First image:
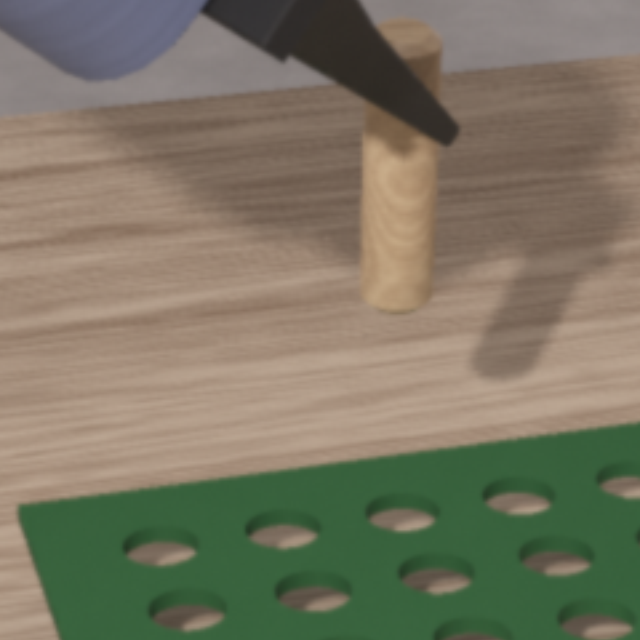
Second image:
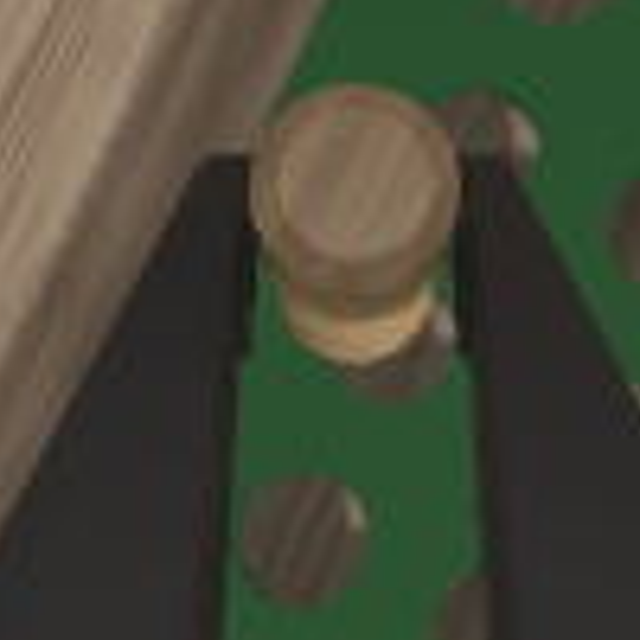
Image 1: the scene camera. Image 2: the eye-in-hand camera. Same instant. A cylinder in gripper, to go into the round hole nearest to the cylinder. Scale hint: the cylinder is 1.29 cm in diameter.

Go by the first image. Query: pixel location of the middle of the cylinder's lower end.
(396, 301)
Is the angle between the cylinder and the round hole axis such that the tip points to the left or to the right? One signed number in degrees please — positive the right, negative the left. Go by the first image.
-2
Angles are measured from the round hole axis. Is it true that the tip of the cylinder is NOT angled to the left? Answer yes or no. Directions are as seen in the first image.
no
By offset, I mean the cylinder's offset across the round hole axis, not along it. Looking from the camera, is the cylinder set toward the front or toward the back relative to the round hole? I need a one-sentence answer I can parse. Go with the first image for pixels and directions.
It is set toward the front.
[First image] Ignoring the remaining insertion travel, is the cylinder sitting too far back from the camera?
No.
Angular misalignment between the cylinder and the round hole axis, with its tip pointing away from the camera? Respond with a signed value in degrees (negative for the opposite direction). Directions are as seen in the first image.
5
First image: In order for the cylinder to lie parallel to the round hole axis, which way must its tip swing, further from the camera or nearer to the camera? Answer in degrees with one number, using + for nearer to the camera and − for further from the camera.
5
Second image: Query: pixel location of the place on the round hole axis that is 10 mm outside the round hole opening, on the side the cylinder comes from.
(382, 325)
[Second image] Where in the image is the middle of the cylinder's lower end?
(354, 287)
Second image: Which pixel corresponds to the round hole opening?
(389, 338)
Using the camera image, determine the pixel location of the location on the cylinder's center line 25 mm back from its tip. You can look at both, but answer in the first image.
(399, 177)
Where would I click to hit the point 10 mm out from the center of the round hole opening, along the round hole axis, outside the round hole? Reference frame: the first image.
(402, 464)
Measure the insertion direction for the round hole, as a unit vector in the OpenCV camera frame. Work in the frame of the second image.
[0.09, 0.25, 0.96]
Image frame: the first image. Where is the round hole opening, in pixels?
(402, 511)
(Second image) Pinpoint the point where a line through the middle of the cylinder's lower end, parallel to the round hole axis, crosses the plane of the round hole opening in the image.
(392, 353)
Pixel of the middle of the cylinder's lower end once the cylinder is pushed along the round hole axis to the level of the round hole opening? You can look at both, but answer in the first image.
(396, 514)
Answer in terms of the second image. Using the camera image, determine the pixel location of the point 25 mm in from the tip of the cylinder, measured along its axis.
(354, 246)
